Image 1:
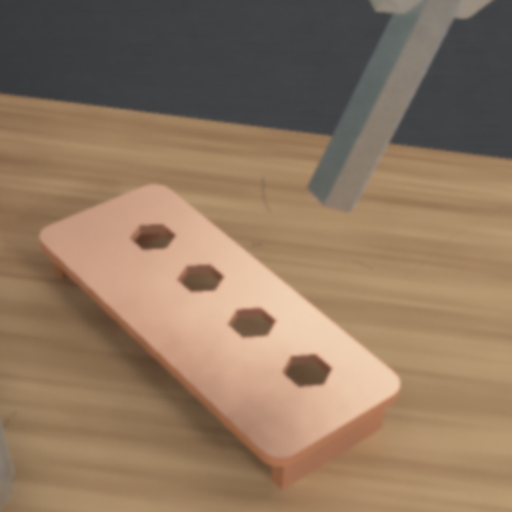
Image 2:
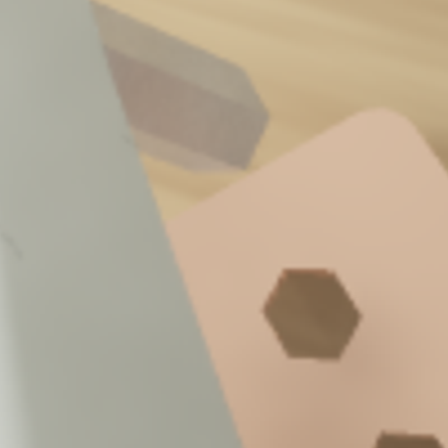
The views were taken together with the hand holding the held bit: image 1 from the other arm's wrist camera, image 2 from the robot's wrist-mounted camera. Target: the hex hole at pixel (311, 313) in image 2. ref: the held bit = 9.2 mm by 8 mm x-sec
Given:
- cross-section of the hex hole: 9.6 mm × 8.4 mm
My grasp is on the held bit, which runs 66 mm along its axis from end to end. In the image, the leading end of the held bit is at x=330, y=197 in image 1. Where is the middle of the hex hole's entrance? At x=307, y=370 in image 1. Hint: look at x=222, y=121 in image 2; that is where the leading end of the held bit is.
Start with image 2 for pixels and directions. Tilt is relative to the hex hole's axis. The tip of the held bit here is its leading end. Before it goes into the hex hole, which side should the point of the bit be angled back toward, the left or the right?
It should be angled back toward the left.
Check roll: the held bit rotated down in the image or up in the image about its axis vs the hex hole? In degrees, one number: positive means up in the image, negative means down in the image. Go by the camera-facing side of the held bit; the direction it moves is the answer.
-2
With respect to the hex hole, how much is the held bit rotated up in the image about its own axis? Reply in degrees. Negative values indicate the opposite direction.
-2
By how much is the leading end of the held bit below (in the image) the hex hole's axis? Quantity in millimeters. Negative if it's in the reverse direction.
-5.9
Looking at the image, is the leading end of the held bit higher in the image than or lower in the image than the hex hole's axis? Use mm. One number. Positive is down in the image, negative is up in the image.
-5.9
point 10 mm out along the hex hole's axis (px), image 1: x=310, y=330
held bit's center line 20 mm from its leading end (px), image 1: x=383, y=94
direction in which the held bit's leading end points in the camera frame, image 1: [-0.41, 0.80, 0.44]
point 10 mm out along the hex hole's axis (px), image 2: x=294, y=292
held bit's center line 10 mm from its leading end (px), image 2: x=151, y=92
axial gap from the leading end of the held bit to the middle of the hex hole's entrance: 44.4 mm
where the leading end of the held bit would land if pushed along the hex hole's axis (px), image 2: x=309, y=250
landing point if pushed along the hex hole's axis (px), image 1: x=312, y=393
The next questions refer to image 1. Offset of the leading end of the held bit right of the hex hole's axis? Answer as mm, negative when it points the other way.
1.3
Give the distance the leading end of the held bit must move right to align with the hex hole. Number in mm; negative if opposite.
-1.3
